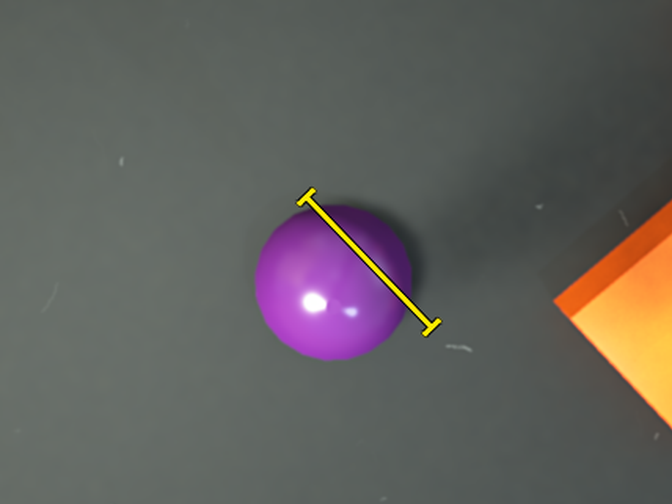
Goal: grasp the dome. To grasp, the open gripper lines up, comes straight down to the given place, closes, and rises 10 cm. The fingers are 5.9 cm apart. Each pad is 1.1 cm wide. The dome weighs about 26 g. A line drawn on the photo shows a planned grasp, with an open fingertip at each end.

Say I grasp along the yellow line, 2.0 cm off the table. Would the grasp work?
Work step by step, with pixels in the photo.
Open fingertips: (306, 197) and (431, 327)
Way in: clear.
The fingers overlap it by 0.5 cm from their tips.
They meet a corner or a slope.
That's too steep for friction to hold.
Answer: No
